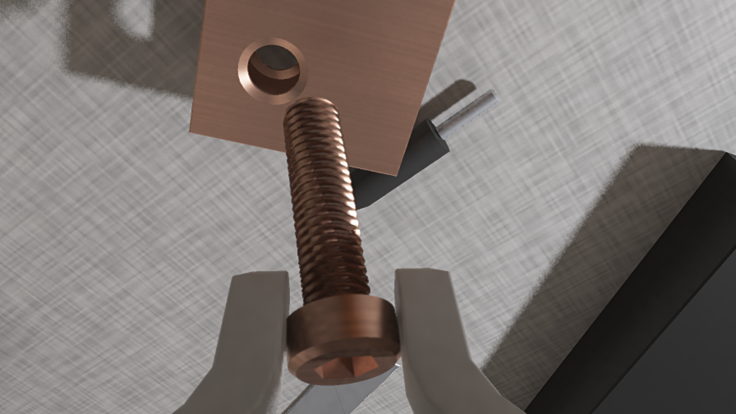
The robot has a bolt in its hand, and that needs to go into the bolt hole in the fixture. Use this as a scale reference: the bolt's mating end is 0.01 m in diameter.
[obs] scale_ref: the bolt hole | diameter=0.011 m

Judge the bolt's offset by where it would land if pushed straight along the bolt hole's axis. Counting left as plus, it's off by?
-8.2 mm

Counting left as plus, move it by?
8.2 mm

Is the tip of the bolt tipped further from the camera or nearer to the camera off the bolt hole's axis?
Nearer

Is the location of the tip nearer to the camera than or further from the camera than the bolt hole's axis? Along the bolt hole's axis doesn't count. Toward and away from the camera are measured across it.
Nearer

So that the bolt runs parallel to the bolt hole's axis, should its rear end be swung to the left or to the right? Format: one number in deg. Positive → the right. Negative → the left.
-11.2

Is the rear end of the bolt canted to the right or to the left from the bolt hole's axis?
Right

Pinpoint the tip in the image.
(310, 115)

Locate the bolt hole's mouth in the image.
(273, 72)

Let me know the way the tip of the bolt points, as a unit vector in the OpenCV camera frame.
[-0.15, -0.82, 0.55]

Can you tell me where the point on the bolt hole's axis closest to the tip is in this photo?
(261, 123)

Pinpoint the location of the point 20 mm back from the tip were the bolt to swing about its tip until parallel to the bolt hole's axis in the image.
(306, 173)

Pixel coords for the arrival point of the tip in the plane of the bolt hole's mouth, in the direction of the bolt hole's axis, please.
(314, 65)
